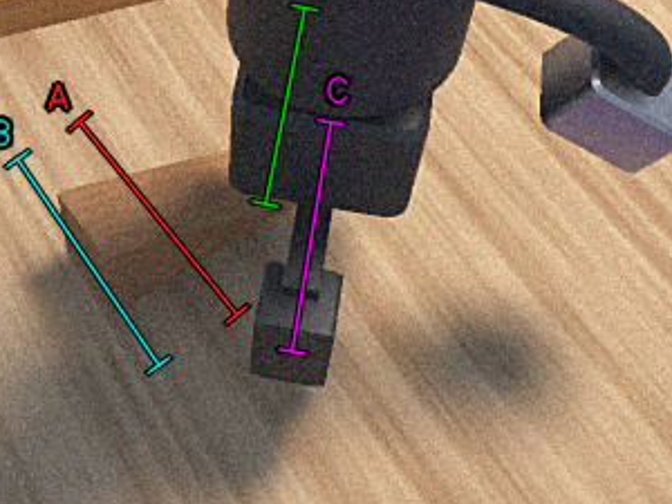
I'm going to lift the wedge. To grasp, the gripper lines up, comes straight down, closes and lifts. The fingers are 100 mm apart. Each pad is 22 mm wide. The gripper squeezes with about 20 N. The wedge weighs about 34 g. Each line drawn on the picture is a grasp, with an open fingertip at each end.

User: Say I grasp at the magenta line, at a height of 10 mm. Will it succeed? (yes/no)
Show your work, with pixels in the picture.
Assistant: Open fingertips: [292, 351] and [330, 122]
Way in: clear.
Between the pads: nothing. They close 5 mm short of it.
Answer: no
